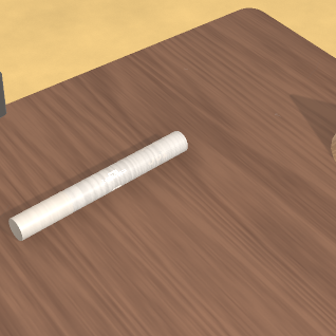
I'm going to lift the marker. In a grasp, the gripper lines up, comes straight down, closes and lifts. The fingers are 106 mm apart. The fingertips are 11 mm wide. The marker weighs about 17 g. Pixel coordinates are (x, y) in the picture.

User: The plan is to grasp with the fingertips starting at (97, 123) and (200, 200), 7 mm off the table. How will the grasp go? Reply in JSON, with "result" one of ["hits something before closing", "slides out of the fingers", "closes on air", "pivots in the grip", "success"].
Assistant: {"result": "success"}
